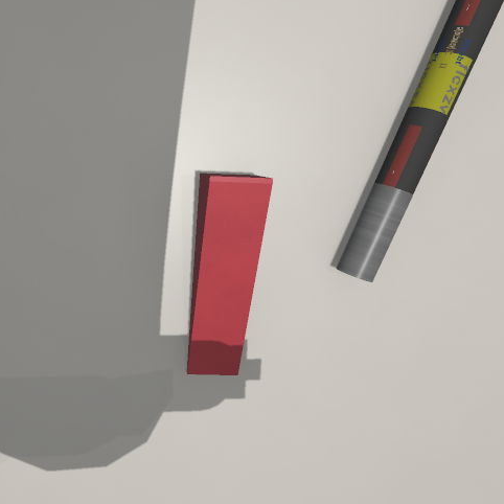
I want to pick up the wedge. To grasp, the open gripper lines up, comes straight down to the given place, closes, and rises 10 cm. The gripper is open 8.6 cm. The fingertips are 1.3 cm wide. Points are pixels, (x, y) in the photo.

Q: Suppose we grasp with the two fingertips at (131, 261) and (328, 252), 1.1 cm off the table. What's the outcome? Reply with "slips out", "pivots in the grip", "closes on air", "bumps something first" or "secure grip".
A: secure grip
